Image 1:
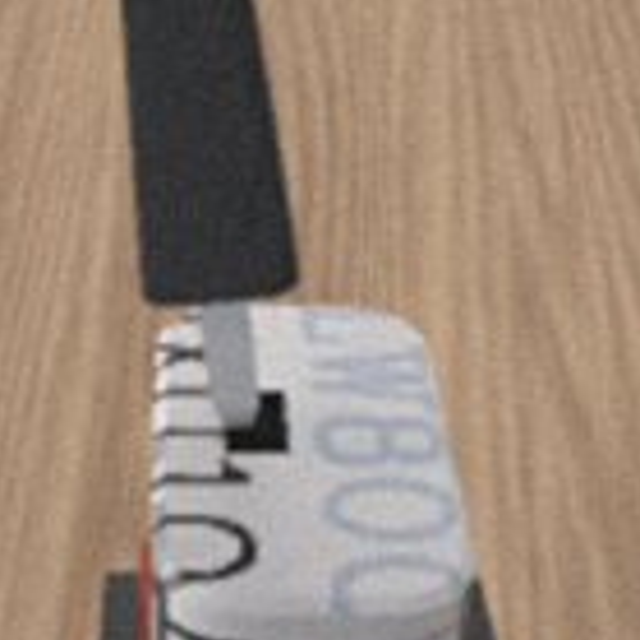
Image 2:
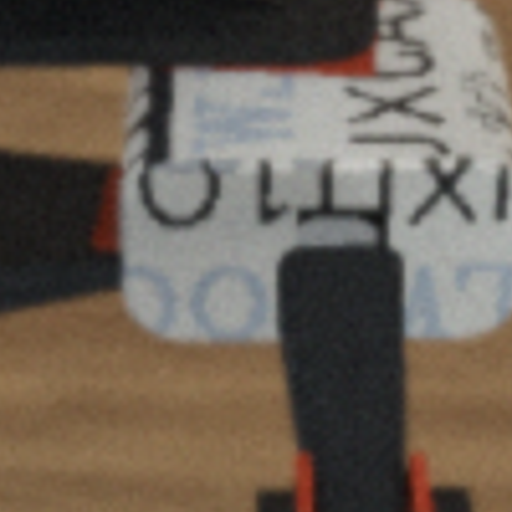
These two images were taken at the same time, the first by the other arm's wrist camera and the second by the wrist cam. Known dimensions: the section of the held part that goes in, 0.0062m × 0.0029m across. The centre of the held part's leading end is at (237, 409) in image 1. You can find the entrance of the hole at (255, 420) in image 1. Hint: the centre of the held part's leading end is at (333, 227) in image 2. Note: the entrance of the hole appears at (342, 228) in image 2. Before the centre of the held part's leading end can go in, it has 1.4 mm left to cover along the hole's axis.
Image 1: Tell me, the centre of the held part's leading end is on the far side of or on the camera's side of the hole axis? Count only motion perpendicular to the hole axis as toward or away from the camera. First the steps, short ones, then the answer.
Image 1: leading end at (237, 409), hole at (255, 420)
Image 2: leading end at (333, 227), hole at (342, 228)
Let g be the gap along the axis, d the offset away from image 1's camera, and s the offset to the right in image 1
s ≈ -1.2 mm
In image 1 it looks 0.7 mm out along the axis: 0.83 g + 0.56 d = 0.7
In image 2 it looks -0.7 mm across the axis (right is positive): 0.99 d - 0.14 s = -0.7
Solving: g = 1.4 mm, d = -0.9 mm
Answer: Camera's side
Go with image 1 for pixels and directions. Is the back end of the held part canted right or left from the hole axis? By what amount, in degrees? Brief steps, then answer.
Leading end at (237, 409)
20 mm back along its center line: (202, 118)
If it were straight, that would be at (246, 115)
The difference has a component of 44.5 px left
At about 17.53 px/mm, that's 44.5 / 17.53 = 2.5 mm
Its back end leans asin(2.5 / 20) = 7° that way, so its leading end points right
Answer: Left, 7°
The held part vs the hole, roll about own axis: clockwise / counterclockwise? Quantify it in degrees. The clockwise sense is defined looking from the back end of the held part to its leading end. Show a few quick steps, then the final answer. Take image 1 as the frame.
Across its leading end, its midline runs from (224, 410) to (251, 408)
Matched to the hole, that would run from (224, 410) to (251, 408)
So it's rolled about 0°
Answer: 0°
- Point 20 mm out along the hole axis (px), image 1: (266, 132)
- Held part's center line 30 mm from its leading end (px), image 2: (353, 454)
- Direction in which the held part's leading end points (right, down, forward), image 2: [-0.01, -0.54, 0.84]
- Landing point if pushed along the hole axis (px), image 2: (333, 217)
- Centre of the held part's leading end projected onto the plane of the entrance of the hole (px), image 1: (237, 427)
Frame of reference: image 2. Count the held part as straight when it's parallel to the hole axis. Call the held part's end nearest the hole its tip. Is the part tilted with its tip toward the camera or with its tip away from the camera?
It's tilted 7° with its tip away from the camera.
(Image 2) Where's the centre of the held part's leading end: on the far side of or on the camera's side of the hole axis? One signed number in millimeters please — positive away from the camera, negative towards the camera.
-1.3
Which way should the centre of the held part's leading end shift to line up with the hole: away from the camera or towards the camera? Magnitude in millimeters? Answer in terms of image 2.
Away, 1.3 mm
